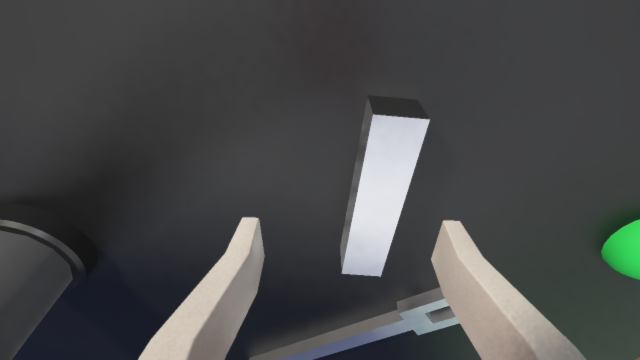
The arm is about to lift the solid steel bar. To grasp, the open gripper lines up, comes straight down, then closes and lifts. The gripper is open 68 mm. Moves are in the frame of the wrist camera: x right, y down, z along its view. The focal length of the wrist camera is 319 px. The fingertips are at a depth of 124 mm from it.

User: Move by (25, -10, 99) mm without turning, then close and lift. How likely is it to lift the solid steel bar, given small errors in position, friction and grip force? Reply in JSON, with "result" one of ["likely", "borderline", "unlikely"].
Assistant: {"result": "likely"}
